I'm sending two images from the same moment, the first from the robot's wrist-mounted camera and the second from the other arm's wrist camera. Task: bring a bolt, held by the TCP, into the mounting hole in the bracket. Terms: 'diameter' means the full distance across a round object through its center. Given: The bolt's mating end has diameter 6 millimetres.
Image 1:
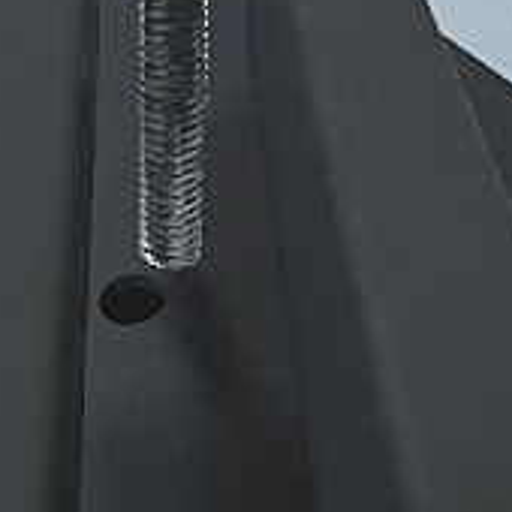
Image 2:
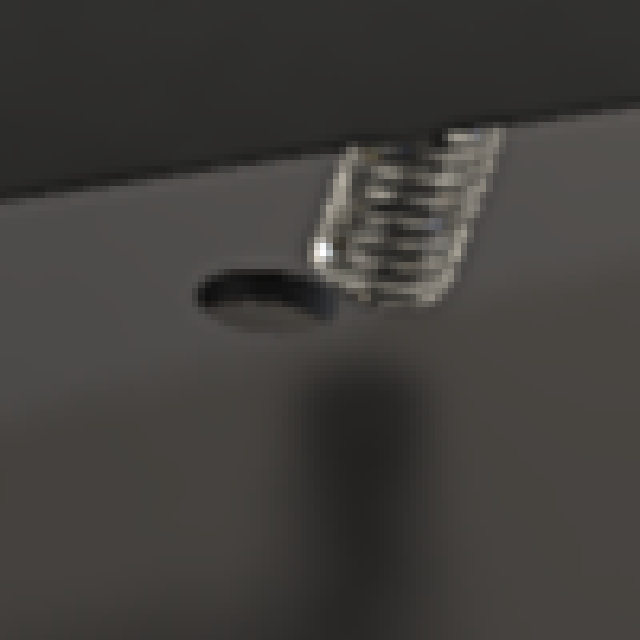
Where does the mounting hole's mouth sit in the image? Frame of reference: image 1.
(131, 298)
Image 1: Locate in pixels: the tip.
(171, 251)
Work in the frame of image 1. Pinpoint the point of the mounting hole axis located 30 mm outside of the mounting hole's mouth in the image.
(76, 30)
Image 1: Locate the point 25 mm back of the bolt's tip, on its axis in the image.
(174, 16)
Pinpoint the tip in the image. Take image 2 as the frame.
(378, 274)
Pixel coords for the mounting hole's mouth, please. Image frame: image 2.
(267, 300)
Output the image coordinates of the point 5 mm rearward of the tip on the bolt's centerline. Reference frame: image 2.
(412, 177)
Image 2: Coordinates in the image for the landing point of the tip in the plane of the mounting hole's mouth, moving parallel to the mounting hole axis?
(369, 330)
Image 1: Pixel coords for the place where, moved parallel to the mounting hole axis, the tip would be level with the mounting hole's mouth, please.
(175, 273)
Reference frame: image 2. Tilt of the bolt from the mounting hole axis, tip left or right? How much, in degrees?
left, 8.4°
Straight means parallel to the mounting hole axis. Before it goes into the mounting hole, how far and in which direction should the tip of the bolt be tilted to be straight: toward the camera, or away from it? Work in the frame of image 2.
4.8° toward the camera
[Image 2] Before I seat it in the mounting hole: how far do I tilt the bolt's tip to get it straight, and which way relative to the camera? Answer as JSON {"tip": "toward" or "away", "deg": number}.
{"tip": "toward", "deg": 4.8}
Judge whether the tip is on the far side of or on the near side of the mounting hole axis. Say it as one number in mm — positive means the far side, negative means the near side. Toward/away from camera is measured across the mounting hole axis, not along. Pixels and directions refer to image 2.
-2
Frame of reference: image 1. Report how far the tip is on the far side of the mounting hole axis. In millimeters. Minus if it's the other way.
+2
